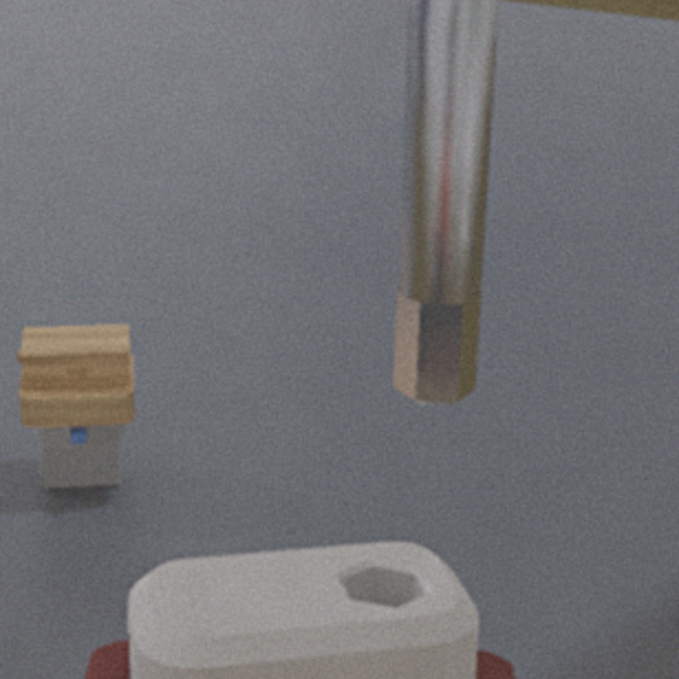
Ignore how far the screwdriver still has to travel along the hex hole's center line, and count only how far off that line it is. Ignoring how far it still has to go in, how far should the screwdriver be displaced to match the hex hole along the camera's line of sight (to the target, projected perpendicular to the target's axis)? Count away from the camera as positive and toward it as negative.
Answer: -3 mm
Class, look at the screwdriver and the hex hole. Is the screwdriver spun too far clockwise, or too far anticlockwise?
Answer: anticlockwise
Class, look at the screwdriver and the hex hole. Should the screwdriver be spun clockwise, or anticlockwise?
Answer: clockwise
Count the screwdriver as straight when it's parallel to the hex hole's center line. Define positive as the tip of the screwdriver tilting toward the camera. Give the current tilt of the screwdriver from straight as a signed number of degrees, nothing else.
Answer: -2
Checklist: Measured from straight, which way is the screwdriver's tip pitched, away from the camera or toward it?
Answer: The tip is pitched 2° away from the camera.
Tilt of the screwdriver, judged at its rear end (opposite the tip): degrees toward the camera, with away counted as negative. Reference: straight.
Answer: 2°
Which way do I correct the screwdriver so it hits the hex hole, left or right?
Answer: left
